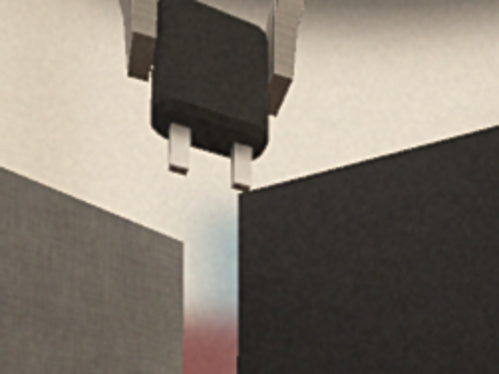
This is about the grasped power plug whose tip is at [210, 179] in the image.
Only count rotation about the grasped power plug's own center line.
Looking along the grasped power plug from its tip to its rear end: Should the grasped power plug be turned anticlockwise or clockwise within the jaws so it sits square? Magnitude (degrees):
anticlockwise, 4 deg
